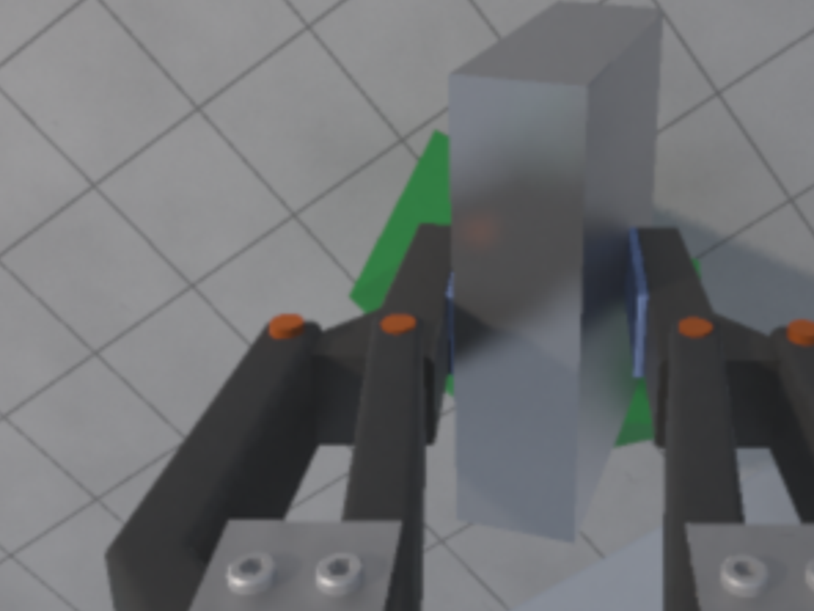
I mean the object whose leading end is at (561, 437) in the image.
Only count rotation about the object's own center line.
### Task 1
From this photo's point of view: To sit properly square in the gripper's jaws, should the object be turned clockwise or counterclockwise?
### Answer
Counterclockwise
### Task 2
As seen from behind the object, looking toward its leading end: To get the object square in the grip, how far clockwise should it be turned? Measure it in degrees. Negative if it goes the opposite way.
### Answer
-16
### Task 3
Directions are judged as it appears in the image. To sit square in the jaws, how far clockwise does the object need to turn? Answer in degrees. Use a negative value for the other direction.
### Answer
-16
